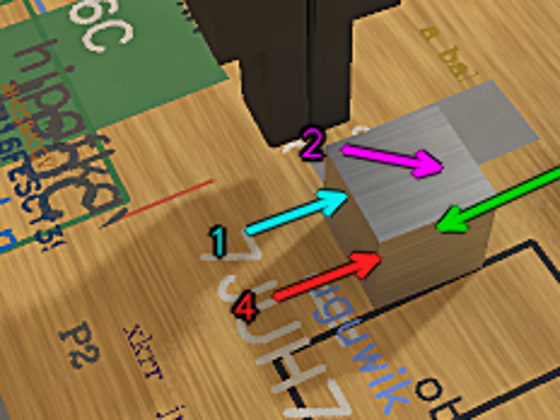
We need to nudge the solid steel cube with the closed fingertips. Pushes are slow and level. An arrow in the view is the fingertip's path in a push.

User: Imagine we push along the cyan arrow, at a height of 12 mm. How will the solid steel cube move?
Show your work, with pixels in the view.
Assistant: The push goes from (249, 230) to (342, 196).
In the view, it goes mostly right.
The center of mass is at (405, 208). Projected to the push's height, it's at (404, 215).
The push's line passes above the center of mass.
Pushing right, above the center of mass, turns it clockwise.
Answer: It slides, and turns clockwise by about 15° (seen from above).
